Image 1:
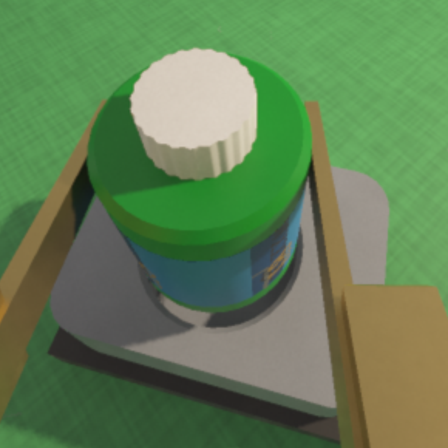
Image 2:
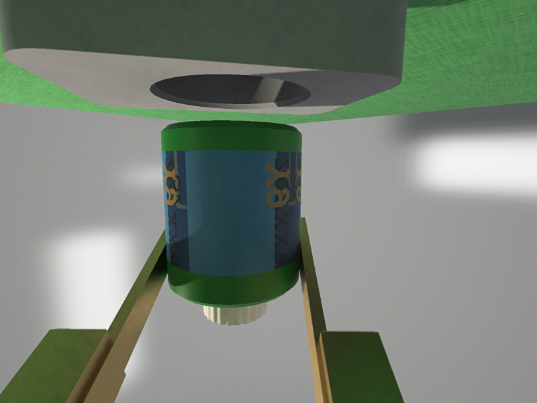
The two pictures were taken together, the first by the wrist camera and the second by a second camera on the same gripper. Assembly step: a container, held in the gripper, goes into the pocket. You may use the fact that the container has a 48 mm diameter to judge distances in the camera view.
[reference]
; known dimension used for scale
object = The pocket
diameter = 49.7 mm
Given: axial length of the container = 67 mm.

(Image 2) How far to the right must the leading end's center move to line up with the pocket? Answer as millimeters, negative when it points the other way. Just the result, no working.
0
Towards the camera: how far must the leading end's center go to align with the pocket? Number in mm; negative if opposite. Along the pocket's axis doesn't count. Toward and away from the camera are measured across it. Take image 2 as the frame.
0
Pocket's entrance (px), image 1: (220, 240)
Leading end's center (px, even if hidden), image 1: (218, 227)
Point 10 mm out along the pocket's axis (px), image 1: (218, 228)
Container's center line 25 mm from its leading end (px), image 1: (211, 191)
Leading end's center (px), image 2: (233, 128)
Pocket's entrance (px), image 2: (232, 96)
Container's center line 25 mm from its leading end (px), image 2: (234, 199)
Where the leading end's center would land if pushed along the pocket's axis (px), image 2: (232, 96)
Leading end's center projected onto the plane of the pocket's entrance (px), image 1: (220, 241)
